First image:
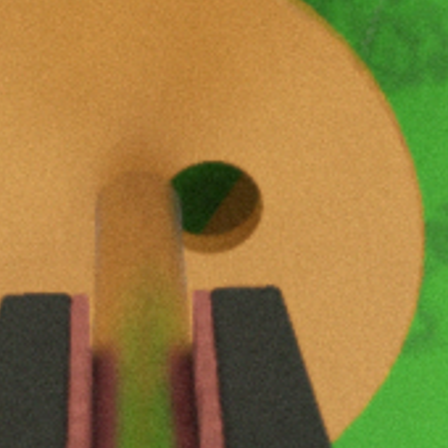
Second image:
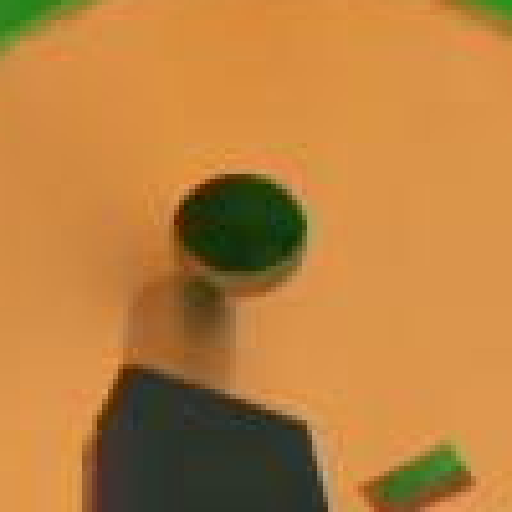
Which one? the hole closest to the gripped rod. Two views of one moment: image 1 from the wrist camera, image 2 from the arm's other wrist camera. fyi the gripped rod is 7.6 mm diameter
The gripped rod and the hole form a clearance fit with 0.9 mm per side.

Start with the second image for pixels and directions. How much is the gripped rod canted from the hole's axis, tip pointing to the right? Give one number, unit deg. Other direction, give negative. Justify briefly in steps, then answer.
Tip at (182, 322)
10 mm back along its center line: (172, 400)
If it were straight, that would be at (172, 400)
The difference has a component of 0.0 px to the left
At about 15.3 px/mm, that's 0.0 / 15.3 = 0.0 mm
Its tail end leans asin(0.0 / 10) = 0° that way
Final answer: 0
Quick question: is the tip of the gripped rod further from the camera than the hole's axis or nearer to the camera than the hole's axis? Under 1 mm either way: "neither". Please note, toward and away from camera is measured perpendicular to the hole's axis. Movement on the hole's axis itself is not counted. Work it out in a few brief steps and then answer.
The second image: tip at (182, 322), hole at (238, 237)
The first image: tip at (138, 209), hole at (210, 208)
Let g be the gap along the axis, d the offset away from the second image's camera, and s the offset to the right in the second image
s ≈ -3.3 mm
In the second image it looks 6.1 mm out along the axis: 0.46 g + 0.89 d + 0.02 s = 6.1
In the first image it looks -6.4 mm across the axis (right is positive): -0.97 d + 0.22 s = -6.4
Solving: g = 2.1 mm, d = 5.8 mm
Final answer: Further
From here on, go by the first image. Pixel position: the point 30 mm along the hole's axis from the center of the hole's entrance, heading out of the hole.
(233, 396)
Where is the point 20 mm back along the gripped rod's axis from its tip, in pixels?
(141, 328)
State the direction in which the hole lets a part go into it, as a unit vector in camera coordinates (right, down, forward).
[0.00, -0.58, 0.81]
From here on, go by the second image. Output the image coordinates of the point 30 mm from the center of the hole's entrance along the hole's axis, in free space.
(218, 491)
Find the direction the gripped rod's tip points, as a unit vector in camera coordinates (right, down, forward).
[0.09, -0.63, 0.77]
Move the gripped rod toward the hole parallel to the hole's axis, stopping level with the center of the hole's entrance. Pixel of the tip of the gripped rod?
(183, 308)
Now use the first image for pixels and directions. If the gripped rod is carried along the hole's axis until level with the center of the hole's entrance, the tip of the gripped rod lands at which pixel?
(137, 198)
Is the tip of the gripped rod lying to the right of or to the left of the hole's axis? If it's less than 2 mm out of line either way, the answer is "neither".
Left
